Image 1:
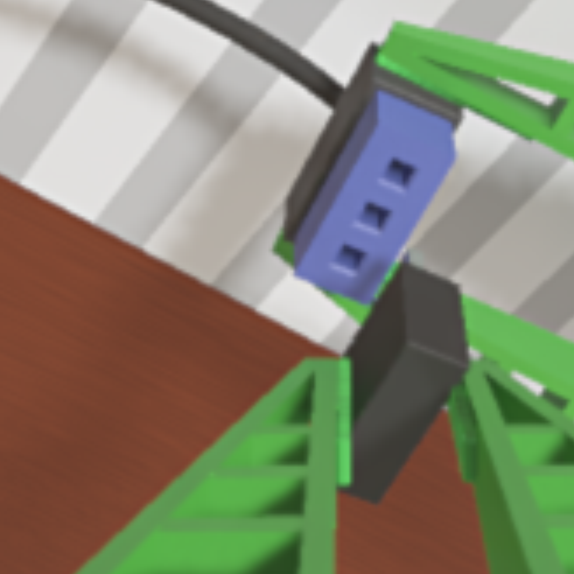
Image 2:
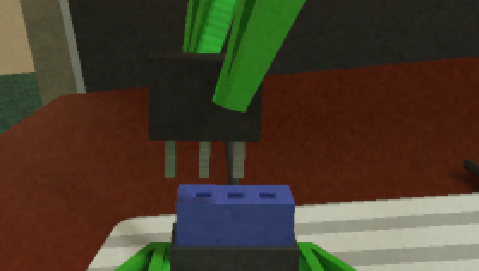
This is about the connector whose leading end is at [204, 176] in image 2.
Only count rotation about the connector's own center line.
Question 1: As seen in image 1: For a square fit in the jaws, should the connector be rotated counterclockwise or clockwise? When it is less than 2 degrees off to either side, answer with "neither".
Counterclockwise
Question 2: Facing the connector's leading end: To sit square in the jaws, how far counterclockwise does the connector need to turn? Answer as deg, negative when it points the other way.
-26
